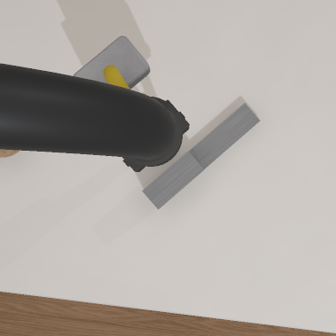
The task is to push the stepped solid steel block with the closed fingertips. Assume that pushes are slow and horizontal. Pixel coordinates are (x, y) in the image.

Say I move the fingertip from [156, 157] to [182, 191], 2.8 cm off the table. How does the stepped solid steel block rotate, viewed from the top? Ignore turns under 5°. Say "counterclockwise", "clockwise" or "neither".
counterclockwise
